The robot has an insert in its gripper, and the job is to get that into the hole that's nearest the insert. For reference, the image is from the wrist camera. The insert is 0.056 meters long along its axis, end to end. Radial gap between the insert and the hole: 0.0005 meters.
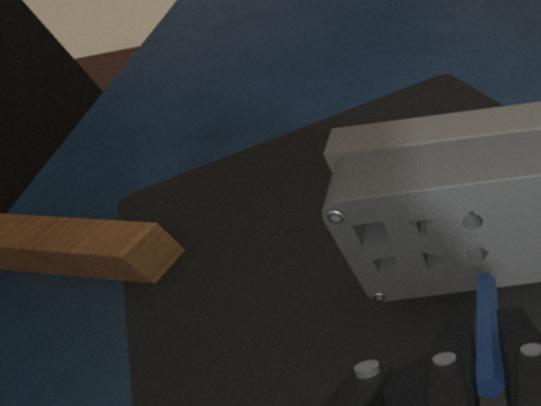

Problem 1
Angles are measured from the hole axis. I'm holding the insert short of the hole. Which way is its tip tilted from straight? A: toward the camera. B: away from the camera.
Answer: B
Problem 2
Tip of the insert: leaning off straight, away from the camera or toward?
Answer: Away
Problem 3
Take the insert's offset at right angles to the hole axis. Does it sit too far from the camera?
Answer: Yes.
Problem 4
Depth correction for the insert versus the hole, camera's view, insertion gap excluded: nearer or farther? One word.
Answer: nearer
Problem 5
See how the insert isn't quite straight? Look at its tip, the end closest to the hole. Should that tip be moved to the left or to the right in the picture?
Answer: Left
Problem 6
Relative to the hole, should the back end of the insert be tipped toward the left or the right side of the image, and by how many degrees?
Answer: Toward the right side, 2.2 degrees
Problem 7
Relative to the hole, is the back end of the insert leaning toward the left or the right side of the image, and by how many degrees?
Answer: Toward the left side, 2.2 degrees
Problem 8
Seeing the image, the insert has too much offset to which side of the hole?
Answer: The right
